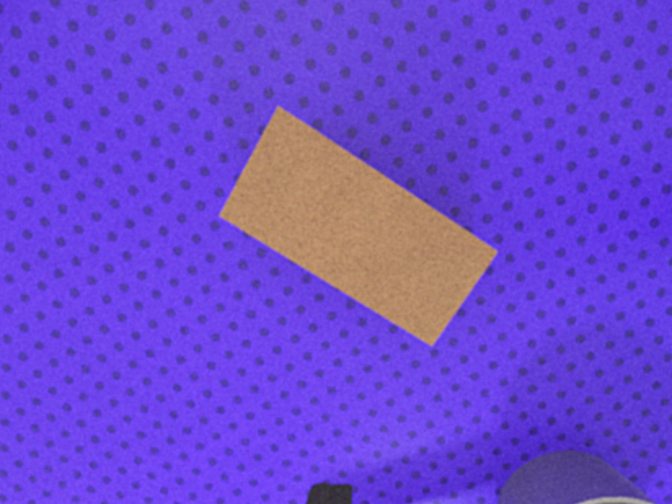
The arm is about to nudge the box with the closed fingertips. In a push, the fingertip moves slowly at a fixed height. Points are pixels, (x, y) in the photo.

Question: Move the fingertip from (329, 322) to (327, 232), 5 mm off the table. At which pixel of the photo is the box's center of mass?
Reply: (361, 231)

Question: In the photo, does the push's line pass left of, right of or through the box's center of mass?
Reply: Left of it

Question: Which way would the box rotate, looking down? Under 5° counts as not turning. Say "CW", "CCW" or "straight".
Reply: CW
